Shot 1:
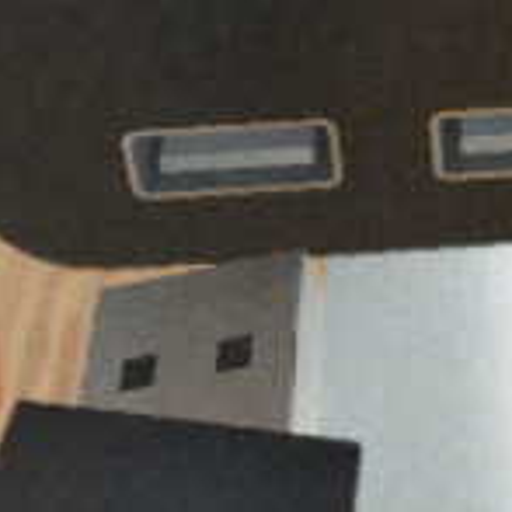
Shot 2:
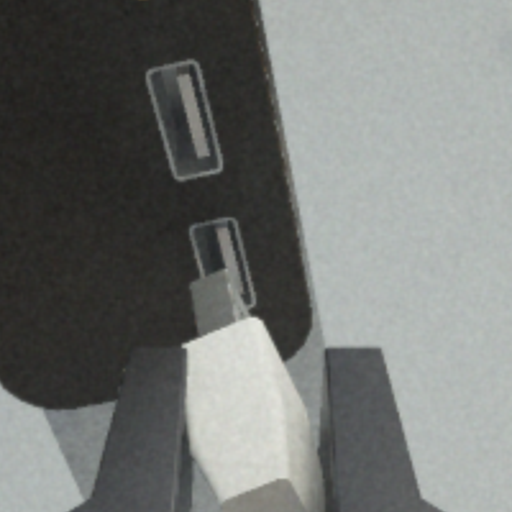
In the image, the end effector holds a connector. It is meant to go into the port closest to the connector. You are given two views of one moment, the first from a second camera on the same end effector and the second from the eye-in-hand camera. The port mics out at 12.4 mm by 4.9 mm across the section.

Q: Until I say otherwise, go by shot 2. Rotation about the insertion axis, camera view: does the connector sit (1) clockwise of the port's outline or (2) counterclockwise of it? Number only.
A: 2
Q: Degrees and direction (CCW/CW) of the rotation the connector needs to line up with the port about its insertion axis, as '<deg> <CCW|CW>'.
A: 11 CW
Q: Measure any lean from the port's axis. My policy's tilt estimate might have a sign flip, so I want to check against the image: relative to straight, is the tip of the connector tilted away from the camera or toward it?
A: The tip is tilted away from the camera.
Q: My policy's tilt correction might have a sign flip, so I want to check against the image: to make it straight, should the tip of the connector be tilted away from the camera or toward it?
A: The tip should be tilted toward the camera.
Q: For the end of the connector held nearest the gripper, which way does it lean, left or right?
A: right
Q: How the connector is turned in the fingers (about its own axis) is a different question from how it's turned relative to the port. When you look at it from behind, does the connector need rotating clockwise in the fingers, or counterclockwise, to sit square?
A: clockwise
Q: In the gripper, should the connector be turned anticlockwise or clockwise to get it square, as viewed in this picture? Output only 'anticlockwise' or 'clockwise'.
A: clockwise
